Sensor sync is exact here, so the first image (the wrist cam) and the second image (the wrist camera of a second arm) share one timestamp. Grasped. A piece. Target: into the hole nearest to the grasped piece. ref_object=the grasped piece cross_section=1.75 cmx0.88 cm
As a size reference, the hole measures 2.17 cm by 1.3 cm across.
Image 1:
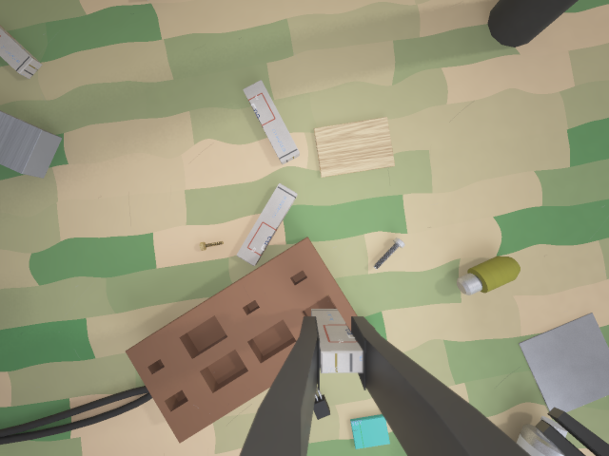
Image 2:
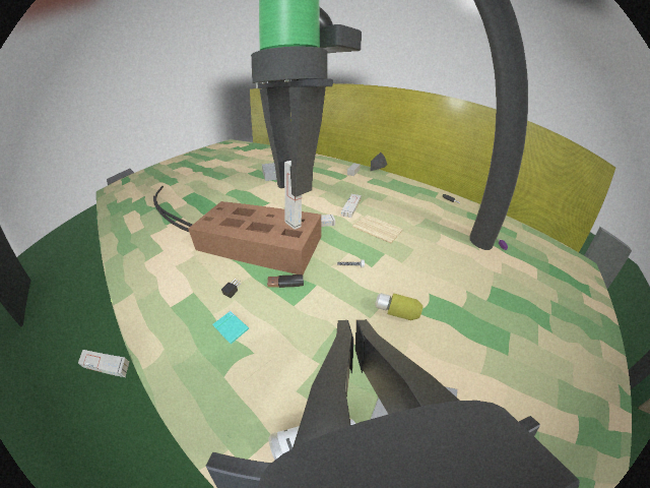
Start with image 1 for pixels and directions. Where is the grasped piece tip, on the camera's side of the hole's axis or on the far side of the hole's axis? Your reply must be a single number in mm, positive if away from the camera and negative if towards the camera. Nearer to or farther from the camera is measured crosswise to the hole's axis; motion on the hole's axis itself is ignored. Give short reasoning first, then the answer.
Image 1: tip at (323, 315), hole at (319, 311)
Image 2: tip at (293, 225), hole at (291, 232)
Let g be the gap along the axis, d the offset away from image 1's camera, and s the offset to the right in image 1
s ≈ 2.4 mm
In image 1 it looks 2.6 mm out along the axis: 0.28 g + 0.96 d - 0.02 s = 2.6
In image 2 it looks 8.2 mm out along the axis: 0.83 g - 0.39 d - 0.4 s = 8.2
Solving: g = 10.8 mm, d = -0.4 mm
Answer: -0.4
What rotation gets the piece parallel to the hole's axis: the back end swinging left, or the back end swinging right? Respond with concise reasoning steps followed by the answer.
Tip at (323, 315)
50 mm back along its center line: (334, 343)
If it were straight, that would be at (330, 346)
The difference has a component of 5.3 px right
At about 2.05 px/mm, that's 5.3 / 2.05 = 2.6 mm
Its back end leans asin(2.6 / 50) = 3° that way, so its tip points left
Answer: Left
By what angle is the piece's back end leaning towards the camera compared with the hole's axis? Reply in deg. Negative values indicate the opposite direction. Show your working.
Tip at (323, 315)
50 mm back along its center line: (334, 343)
If it were straight, that would be at (330, 346)
The difference has a component of 2.2 px towards the camera
At about 2.07 px/mm, that's 2.2 / 2.07 = 1.1 mm
Its back end leans asin(1.1 / 50) = 1° that way, so its tip points away from the camera
Answer: 1
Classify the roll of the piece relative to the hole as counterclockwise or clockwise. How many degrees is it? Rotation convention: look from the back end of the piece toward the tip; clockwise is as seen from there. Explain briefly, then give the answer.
Across its tip, its midline runs from (311, 315) to (336, 315)
Matched to the hole, that would run from (313, 321) to (334, 308)
So it's rolled about 32° clockwise
Answer: Clockwise, 32 deg
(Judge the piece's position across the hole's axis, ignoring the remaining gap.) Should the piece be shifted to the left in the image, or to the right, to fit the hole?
It should be shifted to the left.
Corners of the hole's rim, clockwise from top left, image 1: (302, 311), (327, 295), (337, 311), (311, 327)
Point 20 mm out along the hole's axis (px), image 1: (321, 320)
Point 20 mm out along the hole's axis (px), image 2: (290, 217)
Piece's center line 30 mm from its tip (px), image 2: (293, 200)
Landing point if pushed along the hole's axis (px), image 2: (293, 233)
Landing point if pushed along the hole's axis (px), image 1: (323, 310)
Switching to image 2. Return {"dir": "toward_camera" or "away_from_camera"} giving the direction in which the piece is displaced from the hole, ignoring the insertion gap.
{"dir": "toward_camera"}
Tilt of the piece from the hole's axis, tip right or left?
Left
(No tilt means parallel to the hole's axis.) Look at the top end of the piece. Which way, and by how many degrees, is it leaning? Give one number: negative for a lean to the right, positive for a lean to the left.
-3°
